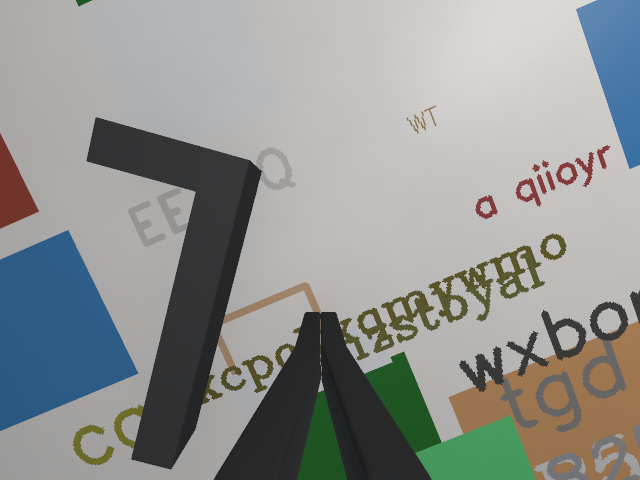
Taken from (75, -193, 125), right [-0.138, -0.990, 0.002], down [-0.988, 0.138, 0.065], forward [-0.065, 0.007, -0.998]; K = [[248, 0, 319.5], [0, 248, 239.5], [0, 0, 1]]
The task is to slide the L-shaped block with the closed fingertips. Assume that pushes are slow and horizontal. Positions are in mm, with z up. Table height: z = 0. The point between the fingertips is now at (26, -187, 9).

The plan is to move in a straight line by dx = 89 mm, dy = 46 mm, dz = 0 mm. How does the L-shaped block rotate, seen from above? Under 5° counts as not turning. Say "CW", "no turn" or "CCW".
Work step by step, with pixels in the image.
The push goes from (320, 327) to (194, 151).
In the image, it goes mostly up.
The center of mass is at (191, 272).
The push's line passes right of the center of mass.
Pushing up, right of the center of mass, turns it counterclockwise.
Answer: CCW
